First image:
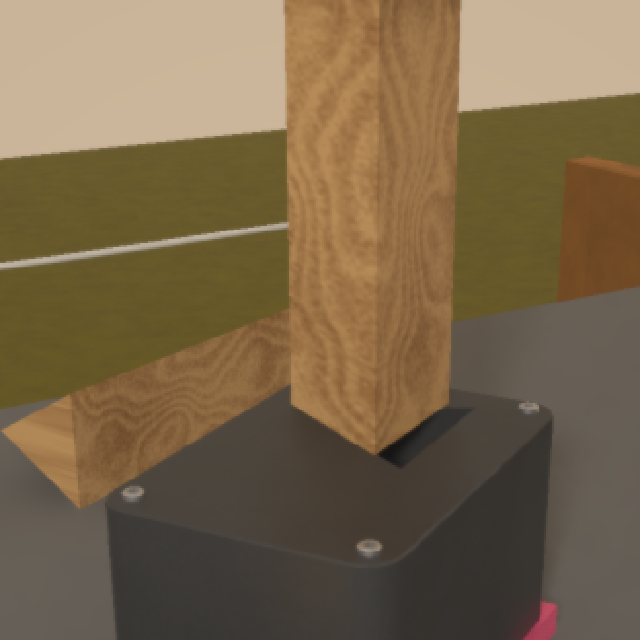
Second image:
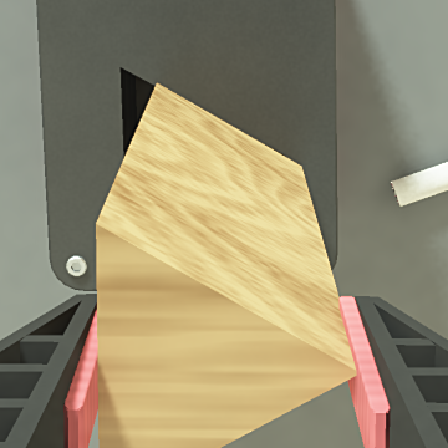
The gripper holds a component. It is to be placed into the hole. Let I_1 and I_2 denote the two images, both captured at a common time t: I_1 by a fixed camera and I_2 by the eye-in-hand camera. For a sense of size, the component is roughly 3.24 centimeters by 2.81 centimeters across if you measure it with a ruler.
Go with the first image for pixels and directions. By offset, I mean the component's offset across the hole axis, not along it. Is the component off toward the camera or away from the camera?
away from the camera
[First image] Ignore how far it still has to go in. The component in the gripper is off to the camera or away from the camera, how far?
Away from the camera, 3.6 mm.
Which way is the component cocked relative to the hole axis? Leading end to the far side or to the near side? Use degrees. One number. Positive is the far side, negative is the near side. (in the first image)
0
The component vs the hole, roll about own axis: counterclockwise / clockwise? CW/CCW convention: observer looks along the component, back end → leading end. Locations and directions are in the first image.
clockwise
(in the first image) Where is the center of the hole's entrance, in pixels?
(392, 427)
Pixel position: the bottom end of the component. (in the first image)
(371, 419)
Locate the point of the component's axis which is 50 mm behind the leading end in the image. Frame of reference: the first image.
(373, 167)
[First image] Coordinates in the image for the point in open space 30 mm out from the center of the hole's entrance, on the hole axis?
(394, 278)
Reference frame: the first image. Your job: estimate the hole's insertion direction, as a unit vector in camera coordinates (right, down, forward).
[0.01, 0.92, 0.40]
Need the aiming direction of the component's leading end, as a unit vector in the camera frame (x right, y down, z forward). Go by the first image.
[0.01, 0.92, 0.40]
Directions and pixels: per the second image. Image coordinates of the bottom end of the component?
(205, 165)
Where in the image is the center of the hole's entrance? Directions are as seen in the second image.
(177, 158)
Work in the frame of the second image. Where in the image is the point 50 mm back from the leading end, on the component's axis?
(198, 235)
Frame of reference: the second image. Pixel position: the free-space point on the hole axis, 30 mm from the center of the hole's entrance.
(170, 195)
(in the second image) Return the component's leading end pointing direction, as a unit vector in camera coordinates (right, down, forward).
[0.01, -0.16, 0.99]
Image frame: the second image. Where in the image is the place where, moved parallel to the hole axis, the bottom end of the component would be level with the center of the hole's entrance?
(205, 165)
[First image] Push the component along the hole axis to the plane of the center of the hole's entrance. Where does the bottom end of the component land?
(371, 420)
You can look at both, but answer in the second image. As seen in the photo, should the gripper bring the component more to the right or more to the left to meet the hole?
It should bring it more to the left.
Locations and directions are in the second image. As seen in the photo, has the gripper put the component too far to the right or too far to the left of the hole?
It has put it too far to the right.
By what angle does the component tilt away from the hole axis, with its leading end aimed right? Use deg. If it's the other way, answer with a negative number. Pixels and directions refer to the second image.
0
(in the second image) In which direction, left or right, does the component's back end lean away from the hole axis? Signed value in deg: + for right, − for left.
0
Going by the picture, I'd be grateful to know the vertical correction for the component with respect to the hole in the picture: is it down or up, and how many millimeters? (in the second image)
Up, 1.4 mm
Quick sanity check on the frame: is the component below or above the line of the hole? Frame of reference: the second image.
Below
